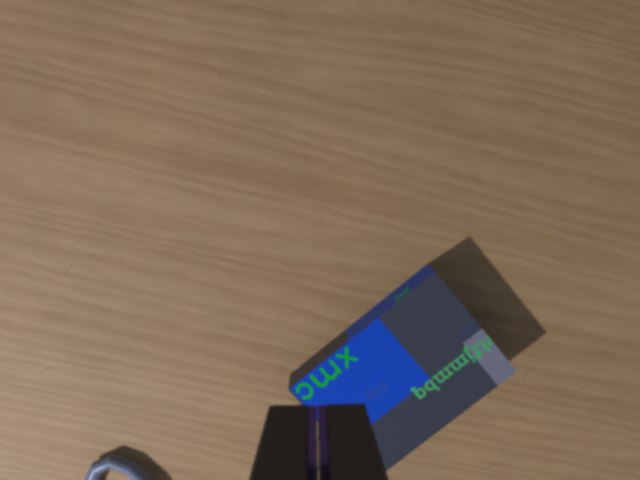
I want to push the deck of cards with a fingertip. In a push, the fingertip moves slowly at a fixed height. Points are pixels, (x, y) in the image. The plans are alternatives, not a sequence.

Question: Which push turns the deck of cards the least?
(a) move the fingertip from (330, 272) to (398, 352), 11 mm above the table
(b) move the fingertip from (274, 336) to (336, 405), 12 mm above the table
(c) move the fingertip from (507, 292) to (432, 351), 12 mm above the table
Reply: (c)

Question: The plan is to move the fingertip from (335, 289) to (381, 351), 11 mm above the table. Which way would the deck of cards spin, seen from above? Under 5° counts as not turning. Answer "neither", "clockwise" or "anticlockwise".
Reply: neither

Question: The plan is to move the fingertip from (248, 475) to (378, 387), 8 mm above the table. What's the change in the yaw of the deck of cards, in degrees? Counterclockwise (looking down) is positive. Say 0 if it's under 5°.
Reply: 0

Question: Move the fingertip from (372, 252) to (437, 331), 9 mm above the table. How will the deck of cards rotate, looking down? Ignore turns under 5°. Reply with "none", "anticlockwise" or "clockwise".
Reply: clockwise

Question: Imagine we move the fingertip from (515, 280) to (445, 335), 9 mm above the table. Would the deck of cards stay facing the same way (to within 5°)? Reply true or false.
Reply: true

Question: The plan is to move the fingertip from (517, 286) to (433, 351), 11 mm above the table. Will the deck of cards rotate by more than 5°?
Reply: No

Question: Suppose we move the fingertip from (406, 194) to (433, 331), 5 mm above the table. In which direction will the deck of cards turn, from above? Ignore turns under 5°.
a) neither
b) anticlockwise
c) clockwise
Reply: c
